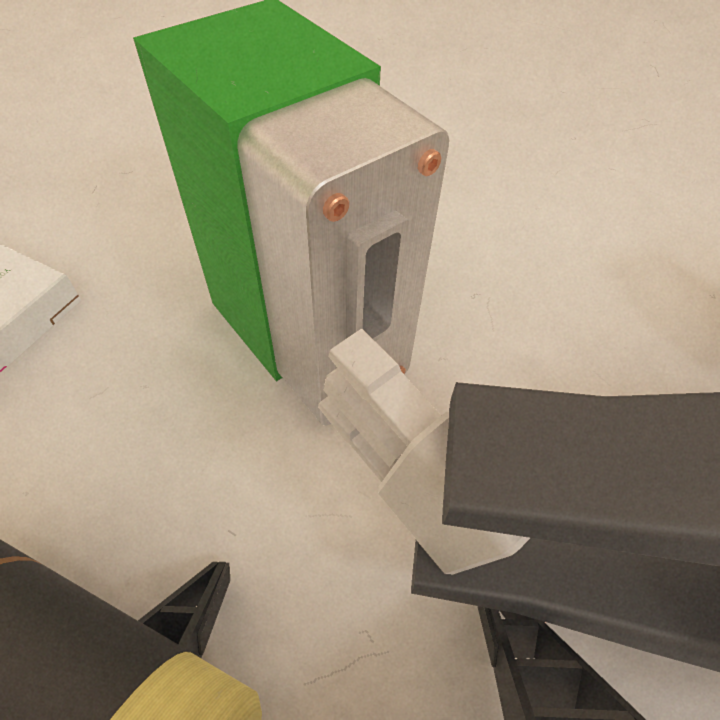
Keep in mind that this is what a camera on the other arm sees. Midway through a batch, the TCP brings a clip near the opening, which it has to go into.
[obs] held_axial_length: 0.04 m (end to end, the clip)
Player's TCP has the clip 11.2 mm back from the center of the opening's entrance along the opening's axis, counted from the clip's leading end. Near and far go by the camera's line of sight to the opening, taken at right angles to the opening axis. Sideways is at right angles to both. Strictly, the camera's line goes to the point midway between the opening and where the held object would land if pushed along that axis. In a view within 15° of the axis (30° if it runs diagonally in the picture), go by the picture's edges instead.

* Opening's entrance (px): [379, 292]
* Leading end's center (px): [338, 371]
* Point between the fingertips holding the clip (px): [430, 502]
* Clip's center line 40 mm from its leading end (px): [491, 547]
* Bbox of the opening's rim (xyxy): [361, 229, 401, 345]
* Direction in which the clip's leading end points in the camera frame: [-0.64, -0.72, 0.26]
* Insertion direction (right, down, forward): [-0.62, -0.65, 0.44]
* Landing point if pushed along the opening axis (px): [303, 333]

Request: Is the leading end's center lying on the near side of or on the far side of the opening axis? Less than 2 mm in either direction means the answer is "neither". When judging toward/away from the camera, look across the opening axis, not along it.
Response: Near side

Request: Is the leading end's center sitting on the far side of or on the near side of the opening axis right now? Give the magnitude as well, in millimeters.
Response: Near side, 9.6 mm

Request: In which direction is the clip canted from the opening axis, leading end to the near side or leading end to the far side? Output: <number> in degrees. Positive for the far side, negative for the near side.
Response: -11

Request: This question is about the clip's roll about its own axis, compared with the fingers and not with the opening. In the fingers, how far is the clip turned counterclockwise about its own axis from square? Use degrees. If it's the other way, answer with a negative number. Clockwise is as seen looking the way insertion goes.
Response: 0
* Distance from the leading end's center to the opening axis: 19.2 mm
